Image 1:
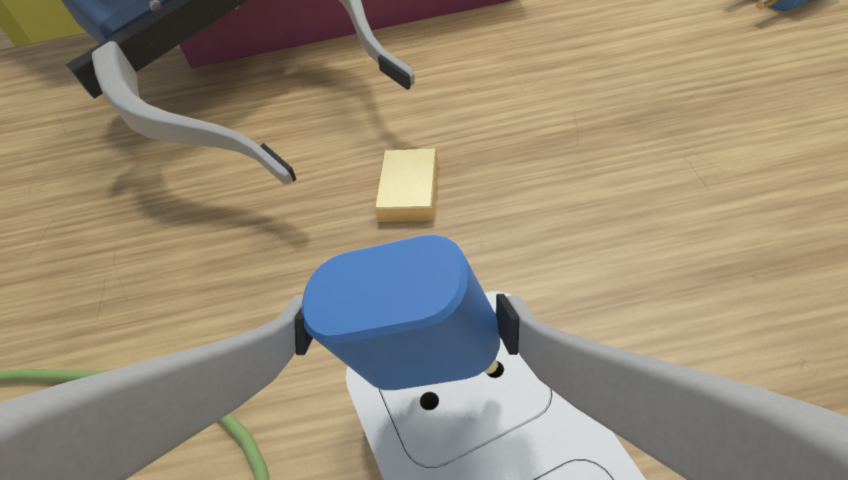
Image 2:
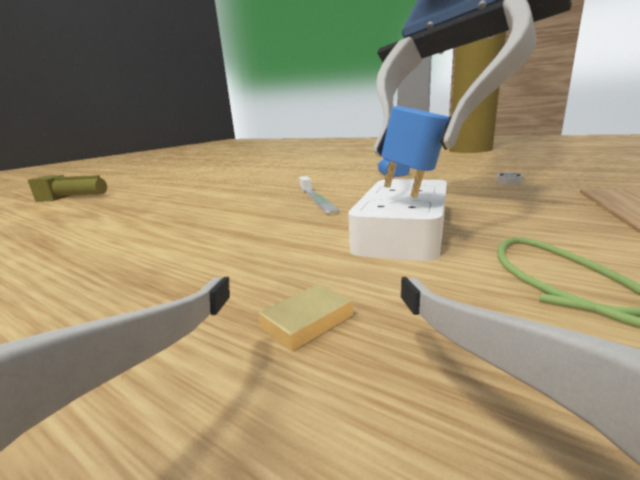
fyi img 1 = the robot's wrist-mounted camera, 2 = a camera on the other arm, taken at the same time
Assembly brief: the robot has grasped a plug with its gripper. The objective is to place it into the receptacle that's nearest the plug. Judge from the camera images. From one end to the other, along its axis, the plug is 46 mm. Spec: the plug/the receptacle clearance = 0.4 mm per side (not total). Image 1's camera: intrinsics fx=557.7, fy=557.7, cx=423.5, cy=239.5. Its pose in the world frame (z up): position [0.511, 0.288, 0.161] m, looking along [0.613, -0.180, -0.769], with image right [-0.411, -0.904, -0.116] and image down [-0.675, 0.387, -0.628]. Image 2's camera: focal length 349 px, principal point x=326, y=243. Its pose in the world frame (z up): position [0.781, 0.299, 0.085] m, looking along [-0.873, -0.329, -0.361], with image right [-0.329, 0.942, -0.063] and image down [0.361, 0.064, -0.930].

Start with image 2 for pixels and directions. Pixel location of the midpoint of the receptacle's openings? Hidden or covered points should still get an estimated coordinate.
x=396, y=206

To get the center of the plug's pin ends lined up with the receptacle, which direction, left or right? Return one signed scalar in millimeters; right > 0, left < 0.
-2.1

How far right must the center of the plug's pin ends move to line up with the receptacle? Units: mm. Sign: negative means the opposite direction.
-2.1

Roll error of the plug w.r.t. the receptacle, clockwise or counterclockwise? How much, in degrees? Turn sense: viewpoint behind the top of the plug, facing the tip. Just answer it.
Clockwise, 23°

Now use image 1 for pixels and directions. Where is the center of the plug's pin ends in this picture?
x=451, y=371

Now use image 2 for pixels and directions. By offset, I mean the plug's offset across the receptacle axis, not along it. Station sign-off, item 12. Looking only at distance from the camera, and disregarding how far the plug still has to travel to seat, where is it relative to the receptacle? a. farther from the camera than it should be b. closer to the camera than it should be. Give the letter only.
b

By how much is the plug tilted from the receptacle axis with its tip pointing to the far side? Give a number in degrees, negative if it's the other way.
2

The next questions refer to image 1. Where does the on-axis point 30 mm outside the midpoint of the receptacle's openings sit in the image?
x=453, y=326

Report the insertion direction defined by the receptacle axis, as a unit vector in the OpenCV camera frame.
[0.12, 0.63, 0.77]

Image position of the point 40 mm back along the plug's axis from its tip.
x=392, y=300

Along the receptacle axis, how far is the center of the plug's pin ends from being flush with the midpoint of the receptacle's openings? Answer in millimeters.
9.3 mm

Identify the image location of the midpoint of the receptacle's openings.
x=462, y=384

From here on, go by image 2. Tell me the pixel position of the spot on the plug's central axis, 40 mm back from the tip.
x=417, y=123

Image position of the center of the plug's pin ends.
x=399, y=192

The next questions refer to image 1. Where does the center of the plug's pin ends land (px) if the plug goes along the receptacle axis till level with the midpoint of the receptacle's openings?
x=454, y=387

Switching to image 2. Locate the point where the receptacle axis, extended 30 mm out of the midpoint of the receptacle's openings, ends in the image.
x=396, y=157

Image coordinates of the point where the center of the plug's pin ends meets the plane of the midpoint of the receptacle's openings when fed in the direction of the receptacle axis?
x=399, y=207
